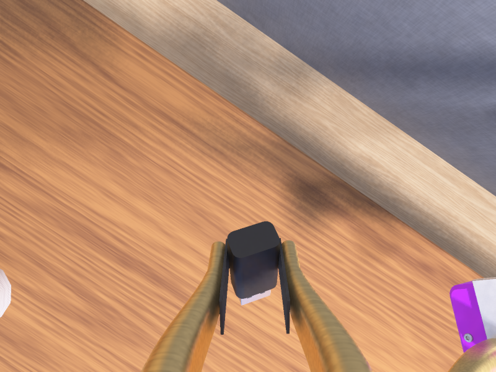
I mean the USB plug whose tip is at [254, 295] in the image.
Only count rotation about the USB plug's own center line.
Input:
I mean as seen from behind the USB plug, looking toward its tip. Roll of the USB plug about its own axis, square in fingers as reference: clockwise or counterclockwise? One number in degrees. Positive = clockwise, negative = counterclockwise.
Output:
-19.6
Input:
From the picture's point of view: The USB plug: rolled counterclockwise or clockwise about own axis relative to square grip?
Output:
Counterclockwise
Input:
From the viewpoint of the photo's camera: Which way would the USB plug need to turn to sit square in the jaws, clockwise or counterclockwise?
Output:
Clockwise
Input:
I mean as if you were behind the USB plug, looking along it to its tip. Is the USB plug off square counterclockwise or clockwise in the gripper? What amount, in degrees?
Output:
19.6 degrees counterclockwise
